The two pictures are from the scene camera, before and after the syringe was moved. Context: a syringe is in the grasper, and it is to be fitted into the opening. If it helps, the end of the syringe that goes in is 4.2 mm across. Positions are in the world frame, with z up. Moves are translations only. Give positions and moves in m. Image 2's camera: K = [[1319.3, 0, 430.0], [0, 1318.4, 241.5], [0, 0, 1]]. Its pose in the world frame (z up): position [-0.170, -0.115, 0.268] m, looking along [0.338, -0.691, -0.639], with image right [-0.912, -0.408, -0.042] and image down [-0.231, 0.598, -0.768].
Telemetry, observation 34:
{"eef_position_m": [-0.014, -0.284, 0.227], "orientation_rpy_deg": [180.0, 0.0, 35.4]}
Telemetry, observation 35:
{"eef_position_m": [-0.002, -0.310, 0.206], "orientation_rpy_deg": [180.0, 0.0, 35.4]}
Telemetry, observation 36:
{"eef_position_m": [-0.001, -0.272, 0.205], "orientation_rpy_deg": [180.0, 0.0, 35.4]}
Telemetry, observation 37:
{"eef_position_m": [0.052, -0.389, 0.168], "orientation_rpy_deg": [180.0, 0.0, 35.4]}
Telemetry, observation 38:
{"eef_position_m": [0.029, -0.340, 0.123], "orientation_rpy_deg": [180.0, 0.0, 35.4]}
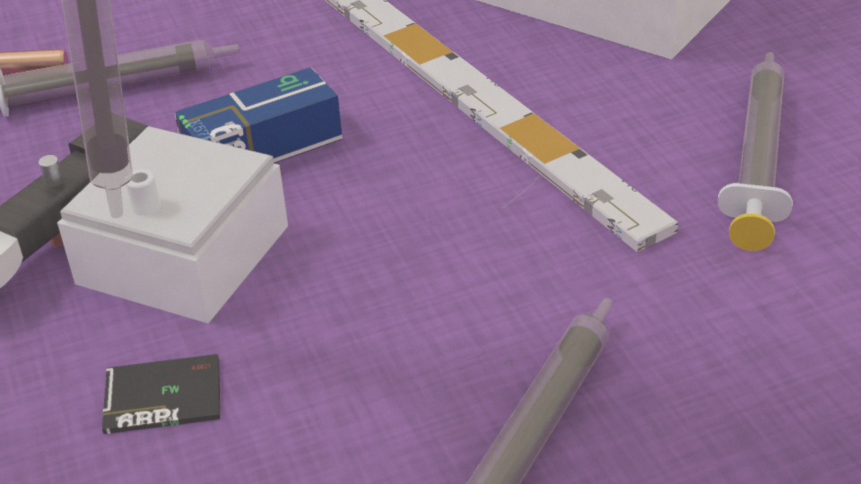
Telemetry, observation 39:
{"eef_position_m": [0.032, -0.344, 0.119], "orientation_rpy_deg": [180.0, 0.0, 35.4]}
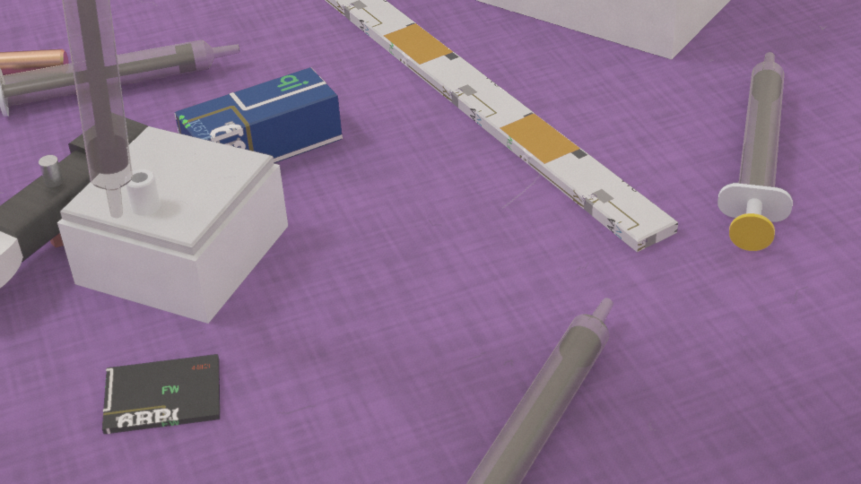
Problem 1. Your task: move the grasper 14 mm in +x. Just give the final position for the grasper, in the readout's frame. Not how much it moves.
[0.046, -0.344, 0.119]
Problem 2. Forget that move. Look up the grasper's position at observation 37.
[0.052, -0.389, 0.168]
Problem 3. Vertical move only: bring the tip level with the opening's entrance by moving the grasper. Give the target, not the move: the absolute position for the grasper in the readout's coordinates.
[0.032, -0.344, 0.117]
